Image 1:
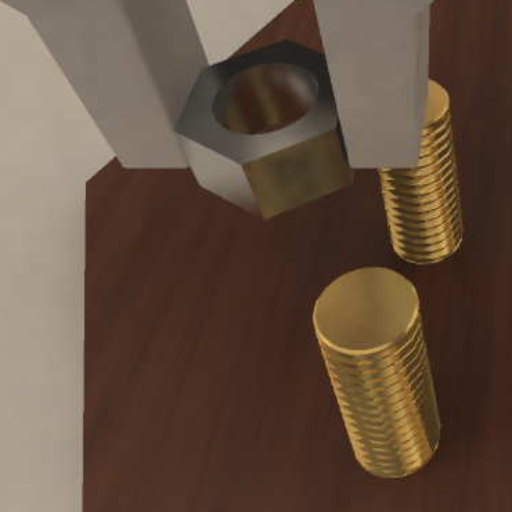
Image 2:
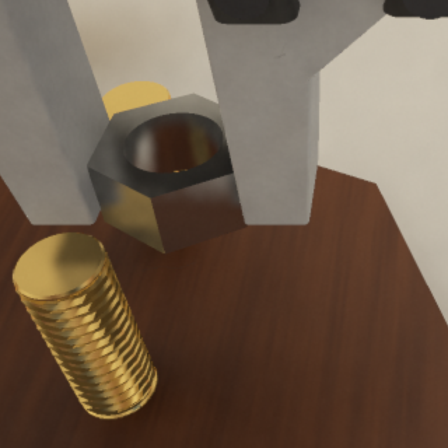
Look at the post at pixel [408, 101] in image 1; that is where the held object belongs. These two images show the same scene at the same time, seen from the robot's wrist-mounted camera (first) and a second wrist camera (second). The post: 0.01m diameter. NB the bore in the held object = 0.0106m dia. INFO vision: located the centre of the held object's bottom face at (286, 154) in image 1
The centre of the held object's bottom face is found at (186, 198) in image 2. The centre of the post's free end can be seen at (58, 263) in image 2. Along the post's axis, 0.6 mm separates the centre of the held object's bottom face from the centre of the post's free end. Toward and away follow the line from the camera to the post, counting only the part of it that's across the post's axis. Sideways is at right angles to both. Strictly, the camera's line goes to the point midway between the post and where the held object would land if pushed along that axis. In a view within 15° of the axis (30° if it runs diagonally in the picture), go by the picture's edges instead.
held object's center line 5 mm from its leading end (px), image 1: (274, 121)
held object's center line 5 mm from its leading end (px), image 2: (179, 165)
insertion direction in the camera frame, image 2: [0.00, 0.72, 0.69]
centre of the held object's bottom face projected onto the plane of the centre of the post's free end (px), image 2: (187, 202)
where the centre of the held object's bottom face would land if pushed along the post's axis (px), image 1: (287, 158)
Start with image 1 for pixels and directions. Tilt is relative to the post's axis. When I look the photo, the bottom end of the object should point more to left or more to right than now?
left
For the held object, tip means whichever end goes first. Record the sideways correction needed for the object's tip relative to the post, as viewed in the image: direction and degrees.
Left, 3°
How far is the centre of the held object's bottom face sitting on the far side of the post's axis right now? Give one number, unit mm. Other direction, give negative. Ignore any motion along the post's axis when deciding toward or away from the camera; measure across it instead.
-5.4
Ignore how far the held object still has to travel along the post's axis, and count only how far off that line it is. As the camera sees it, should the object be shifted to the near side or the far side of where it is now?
the far side
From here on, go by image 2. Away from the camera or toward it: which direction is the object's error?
Away from the camera.
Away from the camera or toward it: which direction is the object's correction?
Toward the camera.
